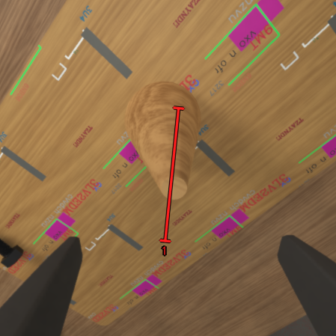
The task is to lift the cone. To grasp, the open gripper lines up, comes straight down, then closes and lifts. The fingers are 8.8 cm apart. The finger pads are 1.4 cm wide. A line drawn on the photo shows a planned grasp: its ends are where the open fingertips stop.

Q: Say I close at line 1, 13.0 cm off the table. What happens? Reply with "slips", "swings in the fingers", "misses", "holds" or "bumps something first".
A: holds
